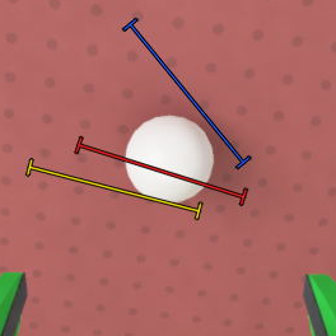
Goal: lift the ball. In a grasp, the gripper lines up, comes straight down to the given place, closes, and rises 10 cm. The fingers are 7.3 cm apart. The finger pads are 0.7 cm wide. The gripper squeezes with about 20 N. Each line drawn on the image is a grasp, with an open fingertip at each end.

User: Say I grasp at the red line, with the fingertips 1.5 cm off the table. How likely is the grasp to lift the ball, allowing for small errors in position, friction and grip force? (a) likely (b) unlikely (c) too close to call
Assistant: a
